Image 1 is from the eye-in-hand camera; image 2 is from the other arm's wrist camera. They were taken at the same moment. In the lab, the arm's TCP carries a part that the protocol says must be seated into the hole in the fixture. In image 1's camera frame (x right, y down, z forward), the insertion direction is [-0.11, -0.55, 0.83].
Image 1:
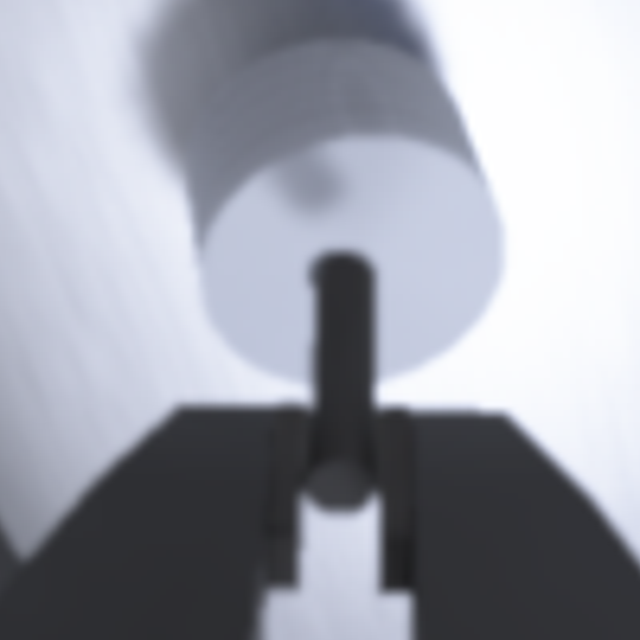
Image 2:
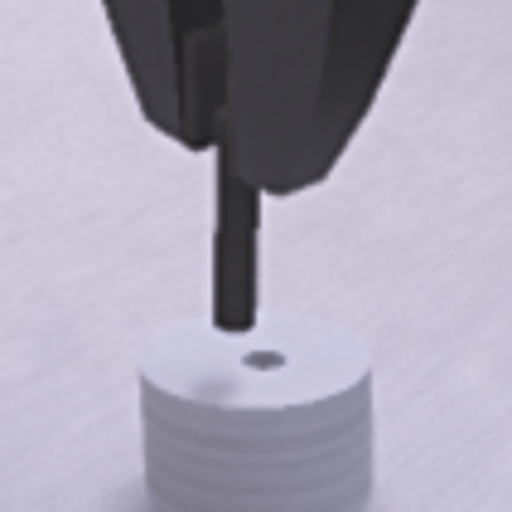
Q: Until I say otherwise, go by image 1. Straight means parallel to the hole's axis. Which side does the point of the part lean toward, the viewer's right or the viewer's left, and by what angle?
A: The viewer's right, 9°
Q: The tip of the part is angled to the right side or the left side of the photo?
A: It is angled to the right side.
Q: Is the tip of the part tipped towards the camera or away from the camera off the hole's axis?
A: Away
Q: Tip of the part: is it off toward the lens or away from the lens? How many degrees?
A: Away from the lens, 6°
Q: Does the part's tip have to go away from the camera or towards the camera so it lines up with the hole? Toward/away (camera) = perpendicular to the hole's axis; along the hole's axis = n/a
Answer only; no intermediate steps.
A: Away
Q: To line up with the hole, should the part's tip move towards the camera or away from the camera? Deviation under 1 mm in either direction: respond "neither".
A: Away
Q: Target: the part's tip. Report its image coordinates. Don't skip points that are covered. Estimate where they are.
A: (346, 275)
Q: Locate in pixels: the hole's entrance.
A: (336, 272)
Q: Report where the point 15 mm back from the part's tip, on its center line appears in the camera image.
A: (343, 374)
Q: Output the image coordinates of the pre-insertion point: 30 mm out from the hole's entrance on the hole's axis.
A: (390, 491)
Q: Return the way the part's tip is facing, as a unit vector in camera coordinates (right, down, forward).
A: [0.06, -0.50, 0.86]
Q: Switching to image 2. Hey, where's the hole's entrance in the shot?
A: (264, 359)
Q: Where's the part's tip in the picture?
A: (234, 321)
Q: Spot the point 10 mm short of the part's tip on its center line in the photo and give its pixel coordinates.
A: (236, 254)
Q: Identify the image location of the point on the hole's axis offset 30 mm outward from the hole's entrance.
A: (255, 138)
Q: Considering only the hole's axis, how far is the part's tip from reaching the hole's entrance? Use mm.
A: 7 mm
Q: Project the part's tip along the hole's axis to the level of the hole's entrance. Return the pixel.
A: (236, 371)
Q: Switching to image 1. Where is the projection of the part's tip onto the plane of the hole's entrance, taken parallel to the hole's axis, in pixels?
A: (334, 231)
